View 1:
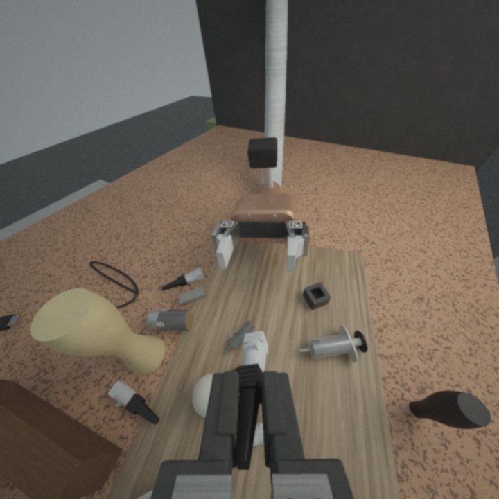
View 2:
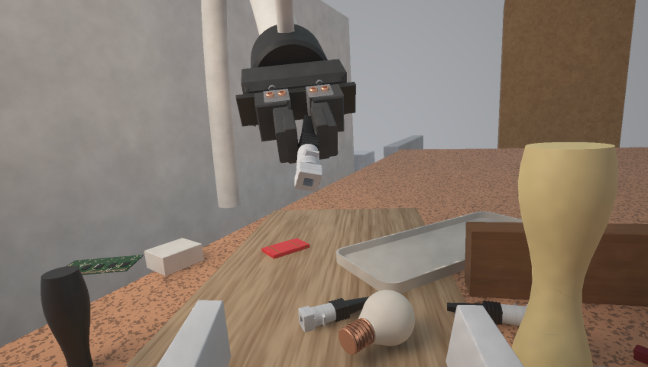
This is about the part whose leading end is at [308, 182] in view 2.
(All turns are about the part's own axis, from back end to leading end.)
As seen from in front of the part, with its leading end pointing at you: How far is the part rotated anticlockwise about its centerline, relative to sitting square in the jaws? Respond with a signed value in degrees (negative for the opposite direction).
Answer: -17
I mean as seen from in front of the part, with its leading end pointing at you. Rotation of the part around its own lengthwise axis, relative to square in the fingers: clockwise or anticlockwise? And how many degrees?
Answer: Clockwise, 17°
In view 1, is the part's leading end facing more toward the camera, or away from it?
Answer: Away
